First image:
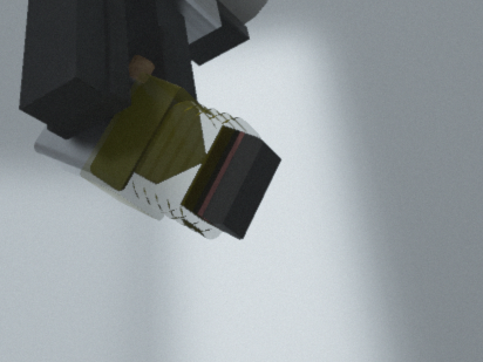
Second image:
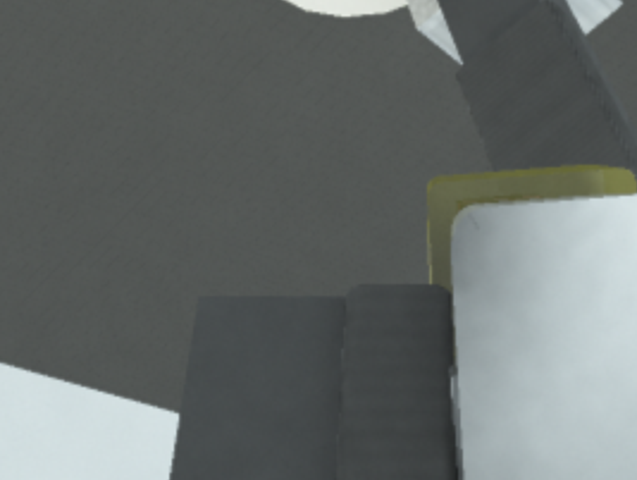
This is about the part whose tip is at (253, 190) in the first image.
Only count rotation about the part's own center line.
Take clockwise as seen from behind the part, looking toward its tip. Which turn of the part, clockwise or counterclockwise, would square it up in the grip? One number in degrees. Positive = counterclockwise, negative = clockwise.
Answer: -5
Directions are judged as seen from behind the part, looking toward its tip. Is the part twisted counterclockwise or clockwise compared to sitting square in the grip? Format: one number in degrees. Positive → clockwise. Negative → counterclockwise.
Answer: -5
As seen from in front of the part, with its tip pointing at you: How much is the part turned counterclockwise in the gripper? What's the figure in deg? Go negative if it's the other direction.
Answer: -5
